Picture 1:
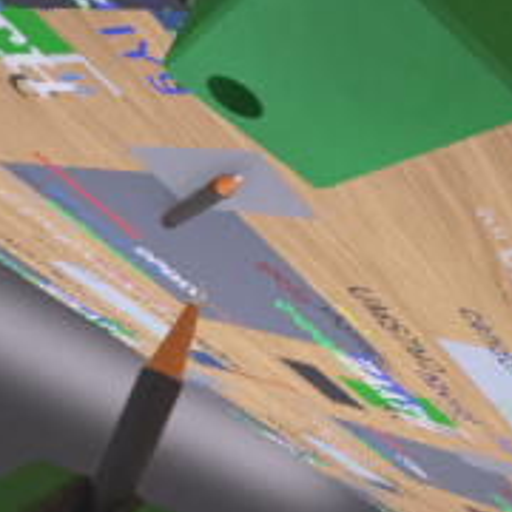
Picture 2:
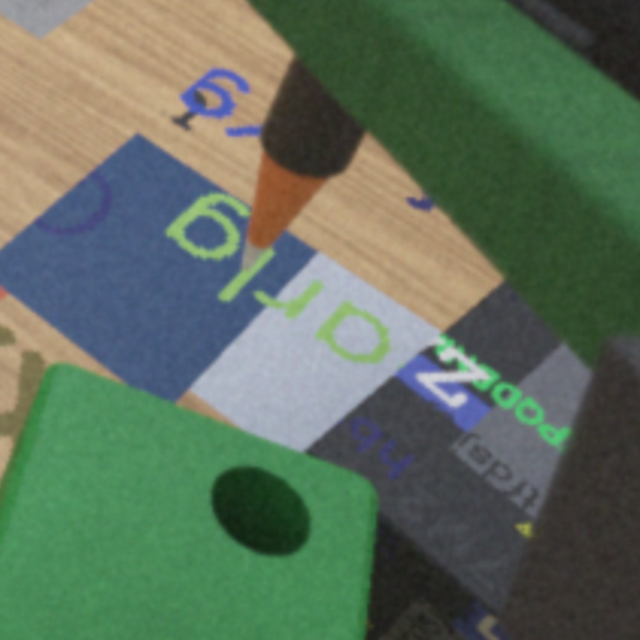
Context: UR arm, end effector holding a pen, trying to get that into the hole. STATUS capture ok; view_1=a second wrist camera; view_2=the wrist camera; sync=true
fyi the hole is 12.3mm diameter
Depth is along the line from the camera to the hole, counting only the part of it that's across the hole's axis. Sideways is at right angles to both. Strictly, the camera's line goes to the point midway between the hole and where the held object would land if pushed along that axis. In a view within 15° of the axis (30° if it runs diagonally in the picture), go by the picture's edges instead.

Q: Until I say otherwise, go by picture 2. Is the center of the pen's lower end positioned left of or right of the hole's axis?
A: Left
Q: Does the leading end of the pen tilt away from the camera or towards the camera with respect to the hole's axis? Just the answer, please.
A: Away
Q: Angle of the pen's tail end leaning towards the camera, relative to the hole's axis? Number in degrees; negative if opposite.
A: 2
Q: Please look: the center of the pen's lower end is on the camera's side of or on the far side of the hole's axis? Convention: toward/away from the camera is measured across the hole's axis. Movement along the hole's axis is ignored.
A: Far side
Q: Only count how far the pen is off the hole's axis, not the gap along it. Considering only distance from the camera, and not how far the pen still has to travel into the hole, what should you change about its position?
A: Move it closer to the camera
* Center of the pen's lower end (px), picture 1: [204, 283]
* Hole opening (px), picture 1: [234, 97]
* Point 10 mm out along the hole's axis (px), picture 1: [212, 140]
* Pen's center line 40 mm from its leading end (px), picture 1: [125, 460]
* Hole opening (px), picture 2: [260, 510]
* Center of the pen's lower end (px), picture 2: [245, 267]
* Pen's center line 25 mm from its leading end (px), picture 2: [316, 122]
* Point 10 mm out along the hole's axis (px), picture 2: [288, 470]
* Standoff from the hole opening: 33 mm
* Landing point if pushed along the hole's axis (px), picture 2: [163, 419]
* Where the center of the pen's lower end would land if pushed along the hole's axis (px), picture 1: [271, 148]
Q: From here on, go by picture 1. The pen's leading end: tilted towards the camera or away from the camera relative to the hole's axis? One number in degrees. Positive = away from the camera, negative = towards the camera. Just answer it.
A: 1
